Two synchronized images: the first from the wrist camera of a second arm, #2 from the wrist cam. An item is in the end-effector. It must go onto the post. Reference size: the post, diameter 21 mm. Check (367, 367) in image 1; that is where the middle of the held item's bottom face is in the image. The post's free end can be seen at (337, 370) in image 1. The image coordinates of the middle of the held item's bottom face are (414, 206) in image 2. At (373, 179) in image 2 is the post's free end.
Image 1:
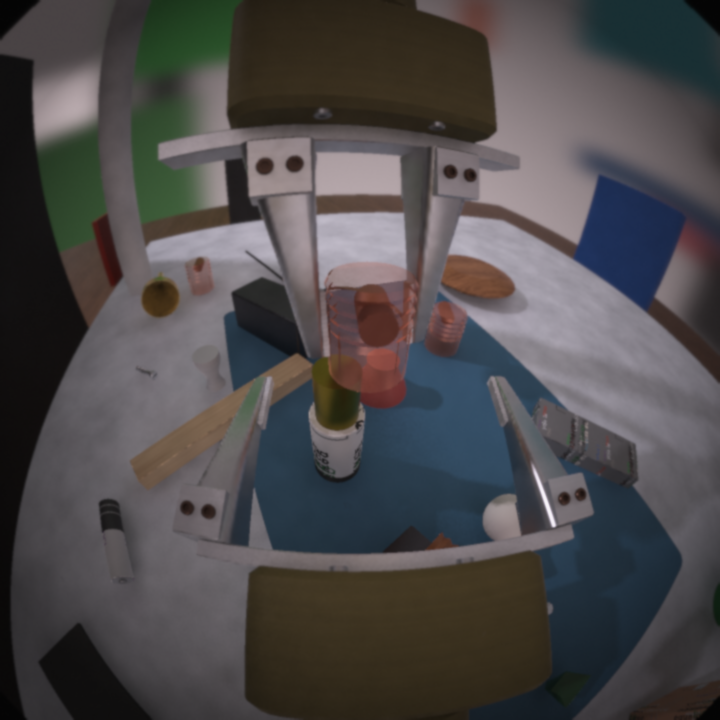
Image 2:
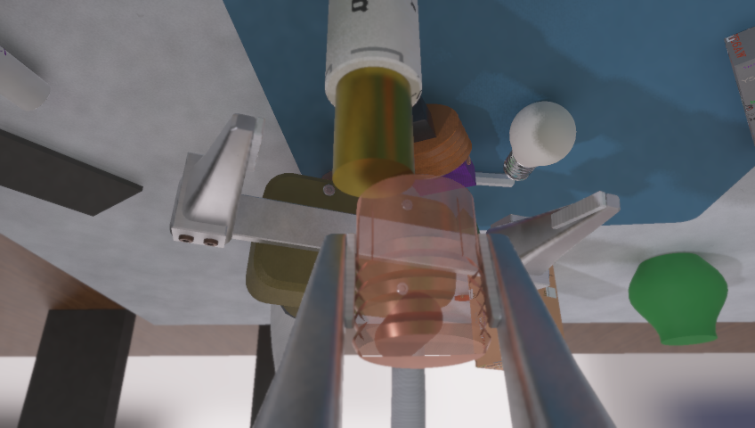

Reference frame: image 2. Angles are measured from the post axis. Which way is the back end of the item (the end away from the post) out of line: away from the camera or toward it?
Toward it
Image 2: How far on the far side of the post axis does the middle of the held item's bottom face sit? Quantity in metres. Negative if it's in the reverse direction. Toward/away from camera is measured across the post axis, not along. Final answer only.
+0.0064
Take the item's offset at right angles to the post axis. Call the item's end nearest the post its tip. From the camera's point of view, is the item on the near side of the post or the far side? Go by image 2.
The far side.
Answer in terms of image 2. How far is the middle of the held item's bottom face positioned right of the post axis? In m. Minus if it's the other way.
+0.0105
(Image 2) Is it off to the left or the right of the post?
right
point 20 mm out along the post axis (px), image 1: (337, 331)
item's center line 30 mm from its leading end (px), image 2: (419, 317)
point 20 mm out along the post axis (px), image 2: (373, 253)
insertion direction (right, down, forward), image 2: [-0.01, -0.91, 0.43]
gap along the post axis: 0.0046 m
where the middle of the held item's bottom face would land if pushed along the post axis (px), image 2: (414, 190)
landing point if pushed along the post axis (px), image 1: (366, 375)
